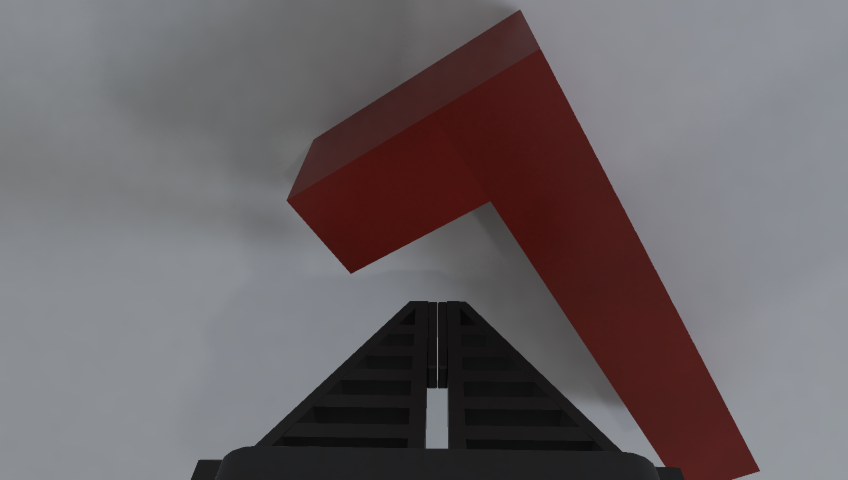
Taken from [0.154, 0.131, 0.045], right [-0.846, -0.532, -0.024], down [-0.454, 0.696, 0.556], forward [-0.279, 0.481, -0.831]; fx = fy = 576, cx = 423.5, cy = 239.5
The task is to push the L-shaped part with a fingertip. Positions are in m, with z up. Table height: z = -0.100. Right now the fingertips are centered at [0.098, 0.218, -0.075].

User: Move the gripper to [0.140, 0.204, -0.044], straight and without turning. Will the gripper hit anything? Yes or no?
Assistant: No

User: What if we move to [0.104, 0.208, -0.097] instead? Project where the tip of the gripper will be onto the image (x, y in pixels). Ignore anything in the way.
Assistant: [440, 231]

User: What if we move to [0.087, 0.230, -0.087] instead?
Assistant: [445, 324]

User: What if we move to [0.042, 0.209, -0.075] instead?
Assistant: [615, 371]
